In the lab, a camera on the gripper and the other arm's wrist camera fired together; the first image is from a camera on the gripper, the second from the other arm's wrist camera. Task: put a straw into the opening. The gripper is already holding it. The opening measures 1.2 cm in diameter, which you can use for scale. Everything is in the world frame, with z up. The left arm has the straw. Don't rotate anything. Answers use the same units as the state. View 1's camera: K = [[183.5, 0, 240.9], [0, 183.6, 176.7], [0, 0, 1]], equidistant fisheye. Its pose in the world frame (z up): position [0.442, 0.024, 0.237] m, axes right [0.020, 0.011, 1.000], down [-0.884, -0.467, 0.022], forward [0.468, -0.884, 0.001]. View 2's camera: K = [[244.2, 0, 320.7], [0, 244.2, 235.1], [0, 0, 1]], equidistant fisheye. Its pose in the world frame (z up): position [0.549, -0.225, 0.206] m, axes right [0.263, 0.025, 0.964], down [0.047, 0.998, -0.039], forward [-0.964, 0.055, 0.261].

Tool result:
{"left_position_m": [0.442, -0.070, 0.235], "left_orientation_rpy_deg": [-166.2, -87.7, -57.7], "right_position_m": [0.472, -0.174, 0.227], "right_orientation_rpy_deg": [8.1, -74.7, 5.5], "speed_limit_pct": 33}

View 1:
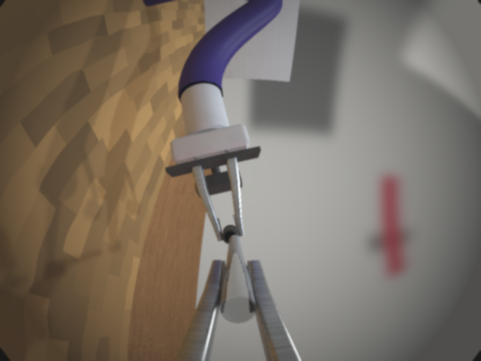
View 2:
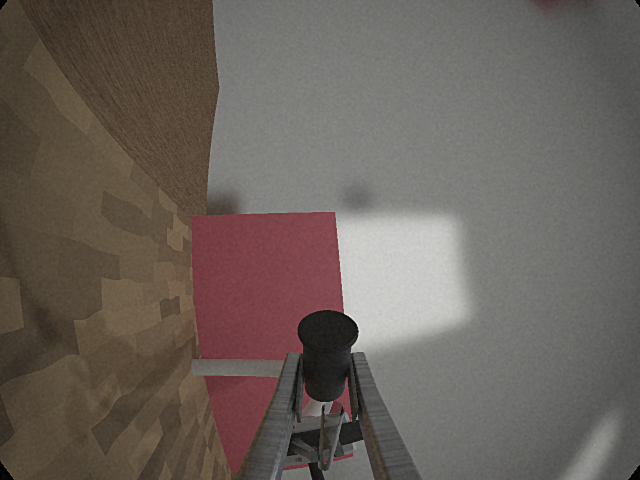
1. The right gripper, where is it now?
[0.472, -0.174, 0.227]
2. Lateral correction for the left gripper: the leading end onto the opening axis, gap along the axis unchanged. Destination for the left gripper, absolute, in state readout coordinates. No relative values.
[0.441, -0.070, 0.230]
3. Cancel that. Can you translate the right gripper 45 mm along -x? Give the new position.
[0.427, -0.174, 0.227]
